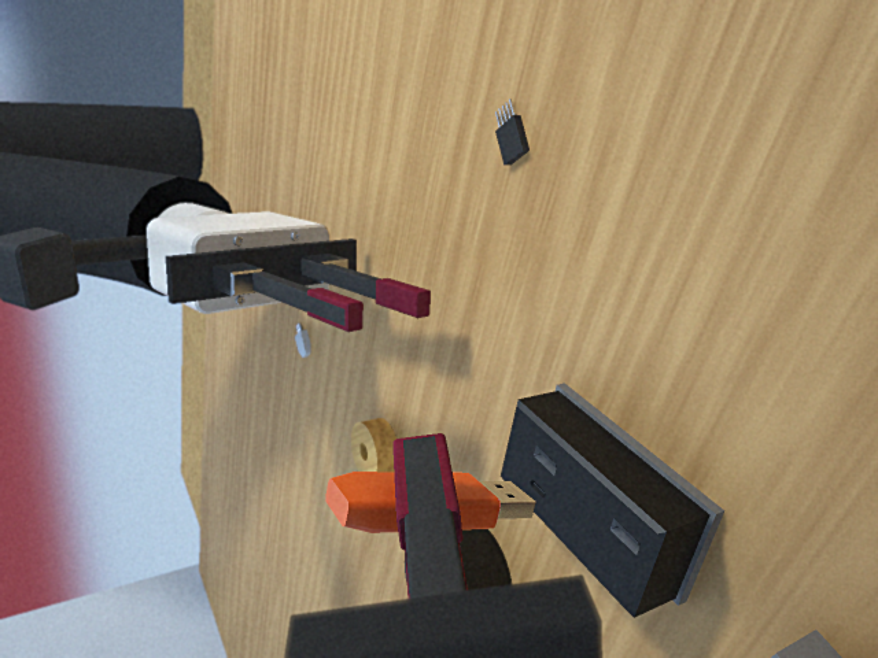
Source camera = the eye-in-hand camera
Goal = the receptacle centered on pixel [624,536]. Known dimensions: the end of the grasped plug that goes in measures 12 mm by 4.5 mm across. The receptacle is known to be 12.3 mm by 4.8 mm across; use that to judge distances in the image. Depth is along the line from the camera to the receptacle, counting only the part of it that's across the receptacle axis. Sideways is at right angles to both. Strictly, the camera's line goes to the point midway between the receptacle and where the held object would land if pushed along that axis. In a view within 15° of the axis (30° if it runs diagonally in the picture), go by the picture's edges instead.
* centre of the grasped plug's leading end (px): (521, 499)
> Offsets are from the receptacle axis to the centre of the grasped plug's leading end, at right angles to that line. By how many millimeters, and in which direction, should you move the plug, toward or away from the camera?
31.2 mm away from the camera
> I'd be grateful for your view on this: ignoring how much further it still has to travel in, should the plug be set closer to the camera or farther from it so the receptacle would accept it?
farther
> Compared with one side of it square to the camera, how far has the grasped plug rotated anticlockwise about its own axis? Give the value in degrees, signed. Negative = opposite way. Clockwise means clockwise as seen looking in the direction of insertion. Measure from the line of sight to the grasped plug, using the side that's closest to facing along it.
-26.5
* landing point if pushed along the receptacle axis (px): (667, 453)
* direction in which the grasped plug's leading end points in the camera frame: [0.87, 0.11, 0.48]
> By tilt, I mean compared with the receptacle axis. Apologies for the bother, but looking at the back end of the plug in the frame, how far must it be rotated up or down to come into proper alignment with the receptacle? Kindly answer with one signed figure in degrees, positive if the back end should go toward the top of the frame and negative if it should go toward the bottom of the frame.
-12.6°
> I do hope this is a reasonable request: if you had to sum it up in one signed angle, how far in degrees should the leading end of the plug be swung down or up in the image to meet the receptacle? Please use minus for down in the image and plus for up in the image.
+12.6°
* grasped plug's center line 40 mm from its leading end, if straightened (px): (379, 542)
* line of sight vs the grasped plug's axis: 54.0 deg
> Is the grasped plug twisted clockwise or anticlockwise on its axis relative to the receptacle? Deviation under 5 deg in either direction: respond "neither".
anticlockwise
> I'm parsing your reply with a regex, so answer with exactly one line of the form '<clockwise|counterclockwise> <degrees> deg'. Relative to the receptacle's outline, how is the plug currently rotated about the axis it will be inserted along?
counterclockwise 13.0 deg
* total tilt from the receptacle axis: 13.1 deg
